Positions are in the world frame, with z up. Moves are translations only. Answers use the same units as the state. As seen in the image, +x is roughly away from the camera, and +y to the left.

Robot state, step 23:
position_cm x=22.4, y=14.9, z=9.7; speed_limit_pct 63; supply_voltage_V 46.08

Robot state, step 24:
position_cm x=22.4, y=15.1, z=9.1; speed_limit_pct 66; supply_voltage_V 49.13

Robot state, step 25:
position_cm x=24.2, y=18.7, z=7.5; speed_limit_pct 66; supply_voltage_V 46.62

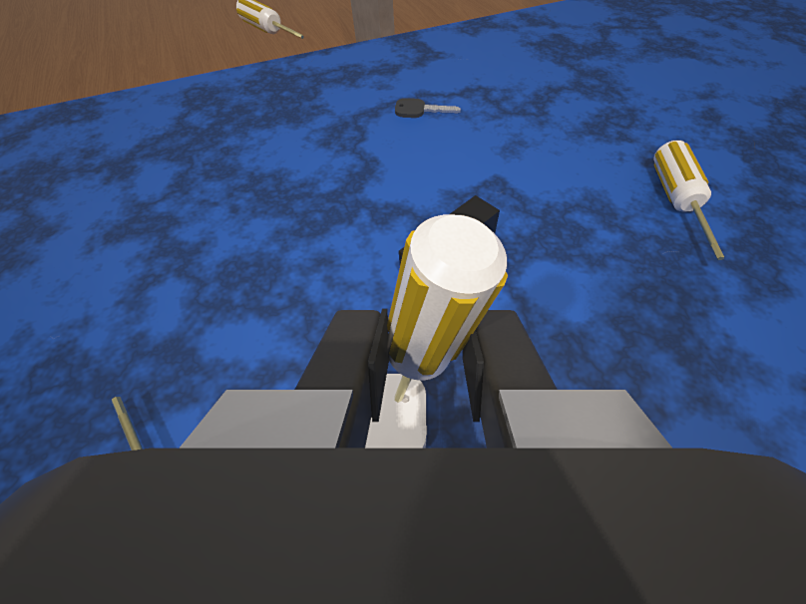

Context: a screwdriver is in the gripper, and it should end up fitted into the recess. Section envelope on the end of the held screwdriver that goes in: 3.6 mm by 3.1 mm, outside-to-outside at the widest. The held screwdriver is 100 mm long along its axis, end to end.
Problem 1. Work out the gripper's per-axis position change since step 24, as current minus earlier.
x=1.8, y=3.6, z=-1.6
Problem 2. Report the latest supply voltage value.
46.62 V
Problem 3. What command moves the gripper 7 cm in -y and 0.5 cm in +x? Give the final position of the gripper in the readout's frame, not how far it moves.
x=24.7, y=11.7, z=7.5
